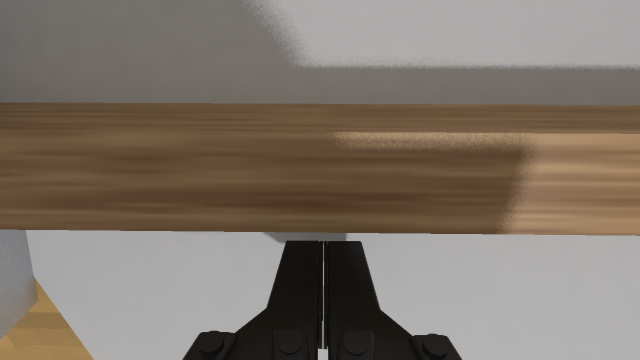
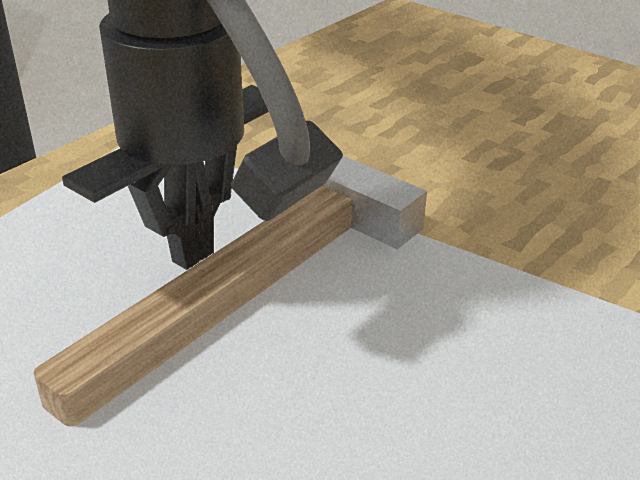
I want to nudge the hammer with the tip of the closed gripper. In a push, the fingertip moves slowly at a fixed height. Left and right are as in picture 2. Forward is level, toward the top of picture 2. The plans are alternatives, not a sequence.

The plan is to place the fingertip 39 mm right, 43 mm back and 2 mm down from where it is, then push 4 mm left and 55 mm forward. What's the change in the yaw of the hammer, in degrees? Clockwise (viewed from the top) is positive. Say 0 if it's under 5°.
24

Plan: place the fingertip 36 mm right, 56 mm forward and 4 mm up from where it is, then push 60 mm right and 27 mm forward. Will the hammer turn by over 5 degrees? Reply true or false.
true

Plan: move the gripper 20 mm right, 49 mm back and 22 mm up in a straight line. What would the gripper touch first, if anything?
The hammer

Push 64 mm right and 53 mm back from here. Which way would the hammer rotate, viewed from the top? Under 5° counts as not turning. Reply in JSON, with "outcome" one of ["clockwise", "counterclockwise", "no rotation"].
{"outcome": "counterclockwise"}

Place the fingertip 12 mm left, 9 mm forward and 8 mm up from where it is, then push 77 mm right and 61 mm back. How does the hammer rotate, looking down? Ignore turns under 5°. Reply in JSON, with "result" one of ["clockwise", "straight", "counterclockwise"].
{"result": "counterclockwise"}

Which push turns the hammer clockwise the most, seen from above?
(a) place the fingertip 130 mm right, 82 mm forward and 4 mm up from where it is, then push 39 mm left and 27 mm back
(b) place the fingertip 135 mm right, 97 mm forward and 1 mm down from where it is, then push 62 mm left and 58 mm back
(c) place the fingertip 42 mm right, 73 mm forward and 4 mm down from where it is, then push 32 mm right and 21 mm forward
(c)

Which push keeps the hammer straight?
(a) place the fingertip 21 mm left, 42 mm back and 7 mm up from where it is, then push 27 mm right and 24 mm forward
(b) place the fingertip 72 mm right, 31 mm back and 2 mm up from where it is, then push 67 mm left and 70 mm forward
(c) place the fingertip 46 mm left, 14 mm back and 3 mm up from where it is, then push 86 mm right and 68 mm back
(a)

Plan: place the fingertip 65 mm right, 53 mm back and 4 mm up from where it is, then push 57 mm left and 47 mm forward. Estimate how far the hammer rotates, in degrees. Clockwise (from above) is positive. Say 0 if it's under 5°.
22

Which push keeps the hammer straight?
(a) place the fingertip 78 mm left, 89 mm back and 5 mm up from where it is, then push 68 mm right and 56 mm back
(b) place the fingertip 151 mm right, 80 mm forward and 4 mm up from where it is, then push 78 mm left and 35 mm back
(b)
